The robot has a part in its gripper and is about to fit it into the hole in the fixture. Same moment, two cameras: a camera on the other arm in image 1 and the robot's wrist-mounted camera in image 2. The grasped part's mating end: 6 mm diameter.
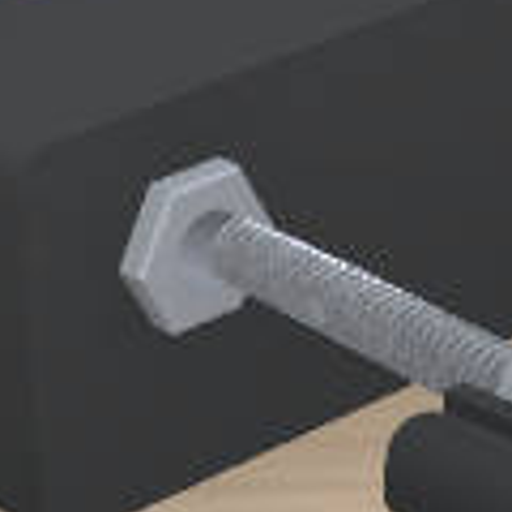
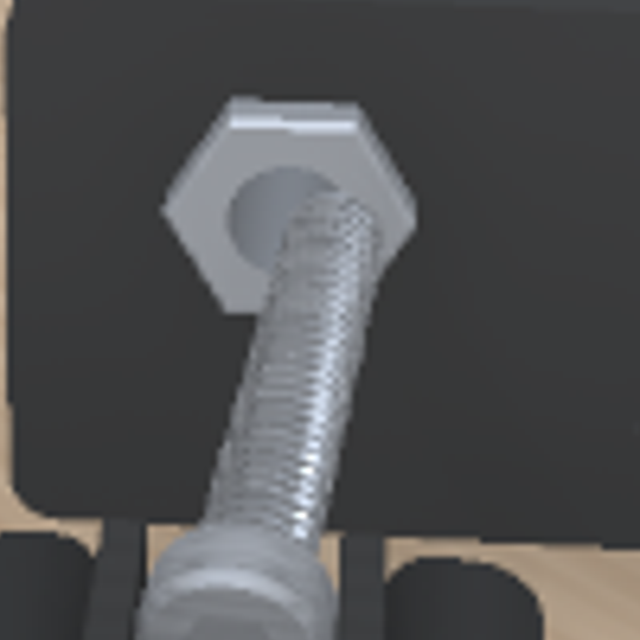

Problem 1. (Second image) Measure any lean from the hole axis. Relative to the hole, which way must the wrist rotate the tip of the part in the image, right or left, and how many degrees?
Left, 5.7 degrees

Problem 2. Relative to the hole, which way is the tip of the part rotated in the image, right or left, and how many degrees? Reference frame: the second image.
Right, 5.7 degrees

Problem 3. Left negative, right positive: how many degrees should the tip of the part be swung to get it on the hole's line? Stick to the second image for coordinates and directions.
-5.7°

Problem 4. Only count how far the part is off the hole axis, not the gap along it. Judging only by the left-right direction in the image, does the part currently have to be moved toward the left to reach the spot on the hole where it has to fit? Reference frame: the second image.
Yes

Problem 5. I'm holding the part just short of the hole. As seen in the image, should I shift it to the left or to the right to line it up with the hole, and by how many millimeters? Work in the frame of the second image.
To the left, 2.8 mm

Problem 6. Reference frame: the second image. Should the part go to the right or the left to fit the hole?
It should go to the left.
